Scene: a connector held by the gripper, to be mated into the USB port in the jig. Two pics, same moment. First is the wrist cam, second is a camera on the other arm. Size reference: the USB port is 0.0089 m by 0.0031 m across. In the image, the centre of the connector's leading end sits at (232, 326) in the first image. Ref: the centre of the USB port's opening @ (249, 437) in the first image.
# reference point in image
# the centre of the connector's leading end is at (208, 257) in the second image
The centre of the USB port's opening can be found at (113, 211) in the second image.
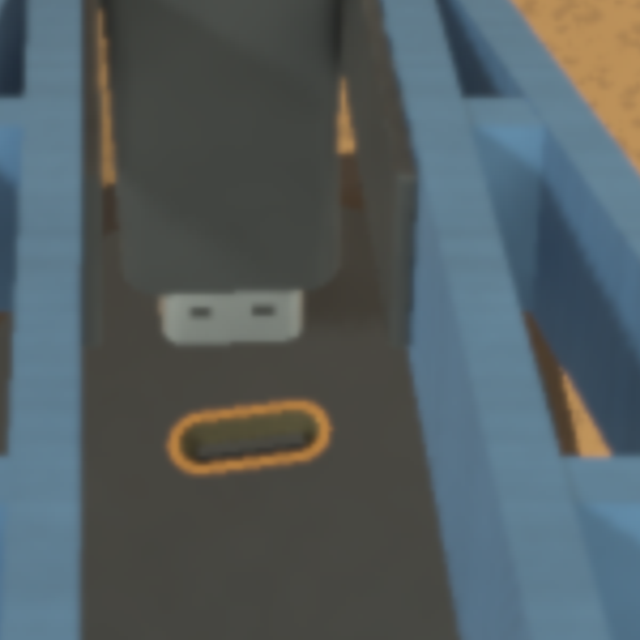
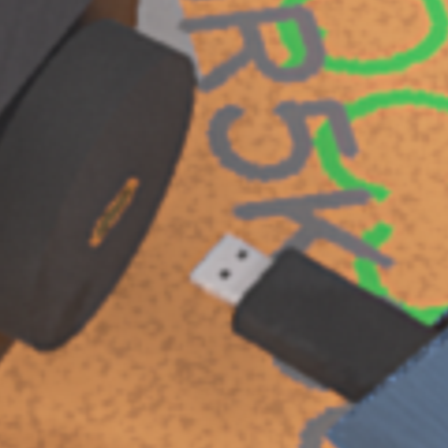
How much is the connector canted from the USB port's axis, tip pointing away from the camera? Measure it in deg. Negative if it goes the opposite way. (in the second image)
3
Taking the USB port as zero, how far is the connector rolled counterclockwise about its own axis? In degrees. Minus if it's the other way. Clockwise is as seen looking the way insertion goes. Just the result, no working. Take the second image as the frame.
-3
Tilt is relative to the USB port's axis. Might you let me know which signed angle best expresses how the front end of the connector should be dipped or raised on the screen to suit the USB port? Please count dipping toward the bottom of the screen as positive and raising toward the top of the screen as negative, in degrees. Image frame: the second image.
+4°
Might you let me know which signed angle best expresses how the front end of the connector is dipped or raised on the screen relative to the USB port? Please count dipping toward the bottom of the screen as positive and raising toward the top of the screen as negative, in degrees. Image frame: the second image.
-4°
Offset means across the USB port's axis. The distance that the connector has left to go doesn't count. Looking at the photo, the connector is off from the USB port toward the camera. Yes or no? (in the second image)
Yes
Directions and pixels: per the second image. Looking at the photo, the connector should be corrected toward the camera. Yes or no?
No
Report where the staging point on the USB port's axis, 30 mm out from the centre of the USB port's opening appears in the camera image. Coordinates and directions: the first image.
(190, 135)
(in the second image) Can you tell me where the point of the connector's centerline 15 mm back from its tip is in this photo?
(319, 322)
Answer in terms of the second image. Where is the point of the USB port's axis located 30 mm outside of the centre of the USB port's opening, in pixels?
(344, 325)
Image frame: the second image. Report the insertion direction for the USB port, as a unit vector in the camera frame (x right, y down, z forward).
[-0.85, -0.45, 0.27]
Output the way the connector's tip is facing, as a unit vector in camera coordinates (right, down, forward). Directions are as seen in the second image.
[-0.80, -0.51, 0.32]
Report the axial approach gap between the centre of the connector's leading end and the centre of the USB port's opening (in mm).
13
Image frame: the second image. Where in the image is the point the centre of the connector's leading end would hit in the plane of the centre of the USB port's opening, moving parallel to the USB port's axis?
(112, 210)
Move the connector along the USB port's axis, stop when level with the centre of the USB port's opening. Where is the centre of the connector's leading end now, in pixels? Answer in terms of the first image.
(254, 444)
